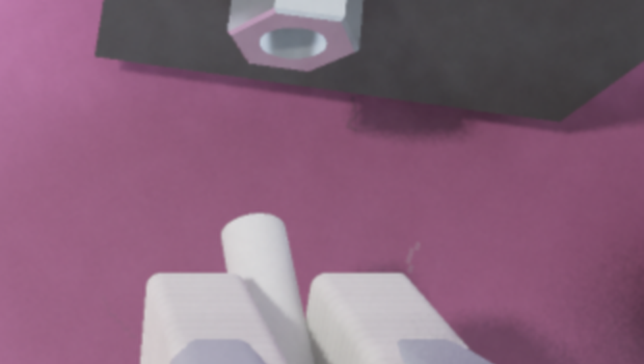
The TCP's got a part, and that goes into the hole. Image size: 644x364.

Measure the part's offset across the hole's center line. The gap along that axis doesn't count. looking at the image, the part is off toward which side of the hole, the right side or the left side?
the left side
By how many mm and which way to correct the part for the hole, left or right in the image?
2 mm right
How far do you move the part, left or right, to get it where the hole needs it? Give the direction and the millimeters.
2 mm right
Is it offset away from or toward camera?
Away
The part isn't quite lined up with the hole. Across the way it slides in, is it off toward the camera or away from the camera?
away
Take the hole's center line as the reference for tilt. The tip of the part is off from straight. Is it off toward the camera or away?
away
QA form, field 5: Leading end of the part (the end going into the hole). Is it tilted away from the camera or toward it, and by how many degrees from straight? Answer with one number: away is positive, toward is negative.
17°
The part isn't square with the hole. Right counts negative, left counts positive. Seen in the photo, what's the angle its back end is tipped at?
-14°
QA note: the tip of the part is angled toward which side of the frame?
Left
